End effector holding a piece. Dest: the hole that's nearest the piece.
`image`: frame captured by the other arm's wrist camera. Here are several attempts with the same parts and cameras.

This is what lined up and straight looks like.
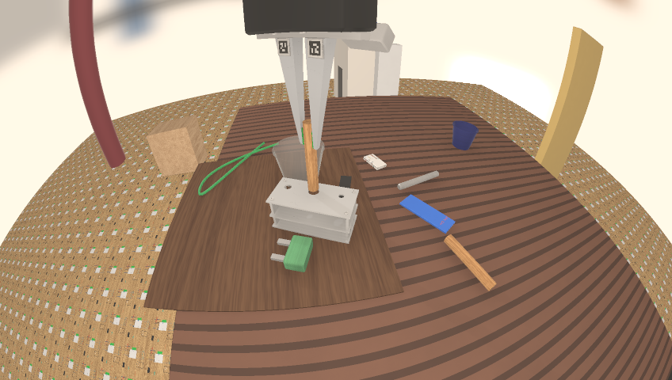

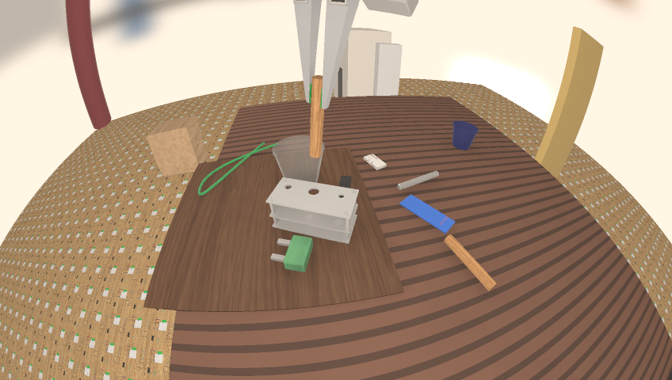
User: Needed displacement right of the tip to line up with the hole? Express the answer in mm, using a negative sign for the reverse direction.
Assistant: -4.5
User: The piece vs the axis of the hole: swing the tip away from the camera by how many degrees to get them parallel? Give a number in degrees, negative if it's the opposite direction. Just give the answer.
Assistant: -4

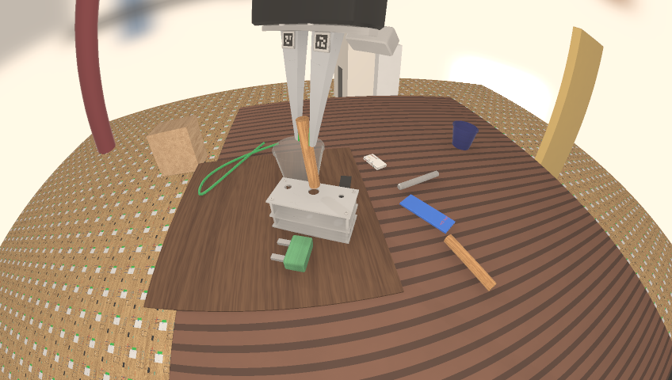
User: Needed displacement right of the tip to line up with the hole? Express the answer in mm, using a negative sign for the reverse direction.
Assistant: -1.6
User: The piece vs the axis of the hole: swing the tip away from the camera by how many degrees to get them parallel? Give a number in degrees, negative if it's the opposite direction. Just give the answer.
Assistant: -2

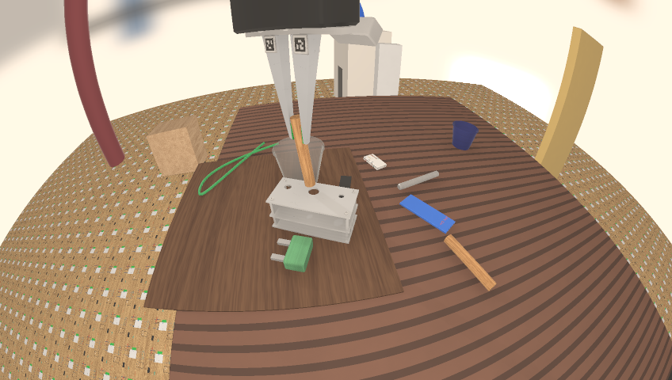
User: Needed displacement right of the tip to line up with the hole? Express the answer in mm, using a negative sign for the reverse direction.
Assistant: 3.4
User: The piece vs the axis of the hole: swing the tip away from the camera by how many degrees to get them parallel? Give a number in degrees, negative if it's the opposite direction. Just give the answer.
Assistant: 2

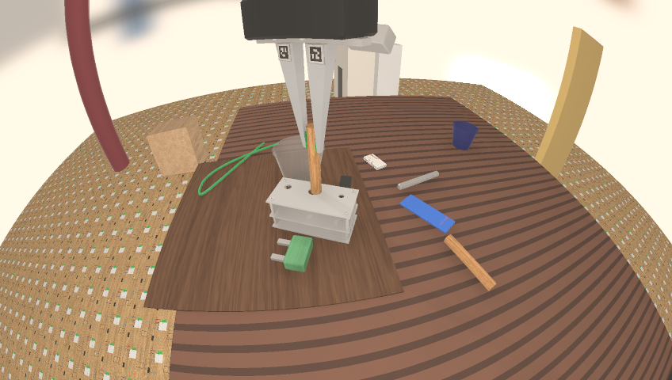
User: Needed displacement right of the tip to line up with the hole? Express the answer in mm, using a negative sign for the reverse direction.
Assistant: -3.2
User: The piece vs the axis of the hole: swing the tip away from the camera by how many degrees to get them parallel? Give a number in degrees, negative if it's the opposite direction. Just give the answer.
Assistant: 0

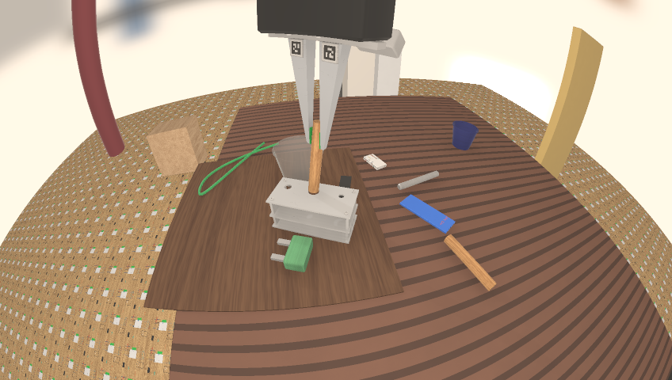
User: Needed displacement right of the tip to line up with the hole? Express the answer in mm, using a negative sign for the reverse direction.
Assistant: 0.1
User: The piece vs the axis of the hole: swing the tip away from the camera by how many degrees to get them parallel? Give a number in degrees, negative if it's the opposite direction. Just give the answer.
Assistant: 5

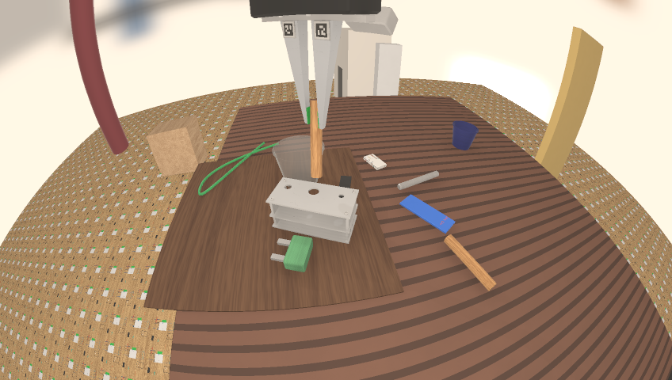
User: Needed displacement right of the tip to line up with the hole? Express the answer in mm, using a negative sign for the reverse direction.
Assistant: -4.4
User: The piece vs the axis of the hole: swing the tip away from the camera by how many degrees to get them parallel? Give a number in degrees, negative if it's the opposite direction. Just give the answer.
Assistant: 15

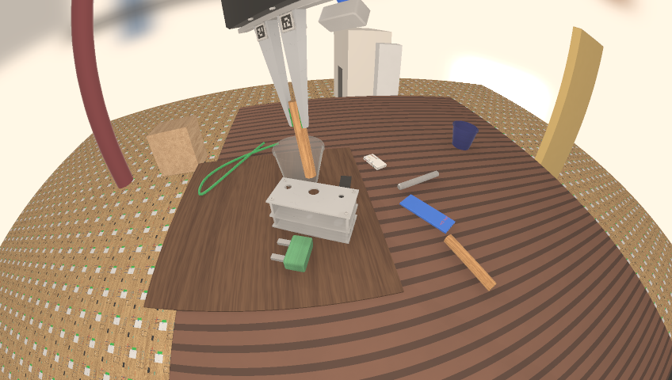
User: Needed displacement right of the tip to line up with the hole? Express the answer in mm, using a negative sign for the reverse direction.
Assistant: 2.0
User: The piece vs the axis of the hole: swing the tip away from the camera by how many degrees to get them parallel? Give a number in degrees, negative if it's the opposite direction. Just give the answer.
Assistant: 7
